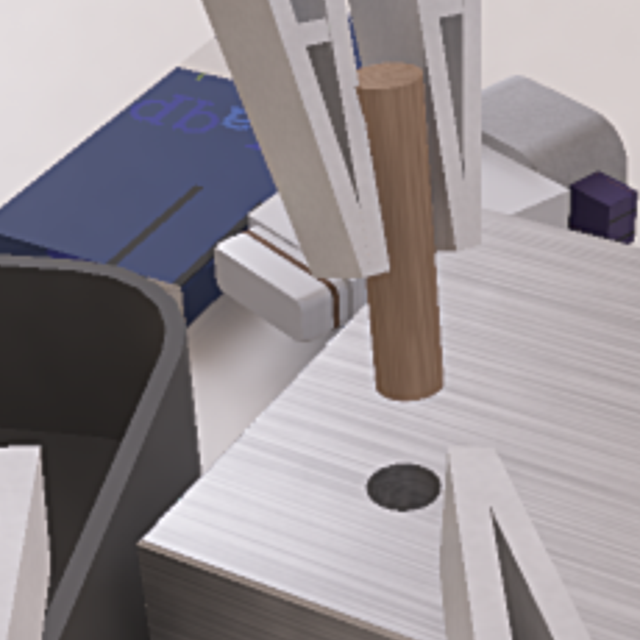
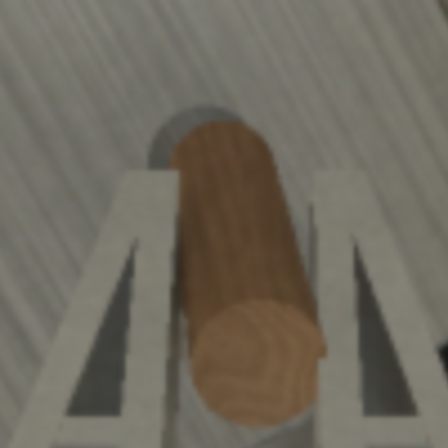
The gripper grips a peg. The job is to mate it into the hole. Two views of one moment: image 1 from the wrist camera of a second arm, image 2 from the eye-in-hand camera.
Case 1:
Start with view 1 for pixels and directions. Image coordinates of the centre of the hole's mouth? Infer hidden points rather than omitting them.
[403, 487]
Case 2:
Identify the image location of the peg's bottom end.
[409, 384]
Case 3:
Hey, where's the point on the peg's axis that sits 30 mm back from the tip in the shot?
[388, 114]
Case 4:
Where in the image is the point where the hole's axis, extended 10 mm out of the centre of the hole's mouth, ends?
[402, 415]
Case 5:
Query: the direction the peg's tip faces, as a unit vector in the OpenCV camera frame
[0.11, 0.84, 0.54]
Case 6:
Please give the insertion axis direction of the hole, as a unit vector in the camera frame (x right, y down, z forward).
[0.06, 0.75, 0.66]
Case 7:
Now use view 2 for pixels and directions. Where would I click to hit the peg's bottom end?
[222, 172]
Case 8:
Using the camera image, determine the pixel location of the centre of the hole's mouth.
[204, 161]
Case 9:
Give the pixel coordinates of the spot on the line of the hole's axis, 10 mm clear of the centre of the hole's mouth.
[215, 182]
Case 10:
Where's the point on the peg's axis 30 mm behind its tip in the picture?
[254, 336]
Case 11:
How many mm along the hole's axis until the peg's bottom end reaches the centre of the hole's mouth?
15.1 mm
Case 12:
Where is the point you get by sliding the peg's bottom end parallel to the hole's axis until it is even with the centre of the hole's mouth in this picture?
[204, 141]
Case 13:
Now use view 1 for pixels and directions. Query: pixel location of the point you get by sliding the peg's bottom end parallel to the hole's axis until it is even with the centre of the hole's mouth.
[411, 494]
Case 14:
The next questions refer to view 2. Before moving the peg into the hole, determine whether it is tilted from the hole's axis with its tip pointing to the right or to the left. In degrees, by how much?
Right, 1.7°
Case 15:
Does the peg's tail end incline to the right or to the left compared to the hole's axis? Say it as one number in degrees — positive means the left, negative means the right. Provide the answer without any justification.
1.7
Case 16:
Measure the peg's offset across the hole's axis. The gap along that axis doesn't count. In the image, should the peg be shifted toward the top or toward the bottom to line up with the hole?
Toward the bottom
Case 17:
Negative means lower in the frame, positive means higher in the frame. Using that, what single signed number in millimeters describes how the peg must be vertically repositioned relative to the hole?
-1.5 mm
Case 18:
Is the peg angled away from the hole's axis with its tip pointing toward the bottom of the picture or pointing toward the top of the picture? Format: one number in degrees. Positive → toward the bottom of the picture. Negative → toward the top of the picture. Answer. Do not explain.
-8.7
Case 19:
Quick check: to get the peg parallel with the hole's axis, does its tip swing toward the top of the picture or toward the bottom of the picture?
Down
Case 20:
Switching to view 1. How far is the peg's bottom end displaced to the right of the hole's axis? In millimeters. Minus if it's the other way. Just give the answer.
0.8
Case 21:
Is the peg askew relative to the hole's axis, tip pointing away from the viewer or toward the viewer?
Toward
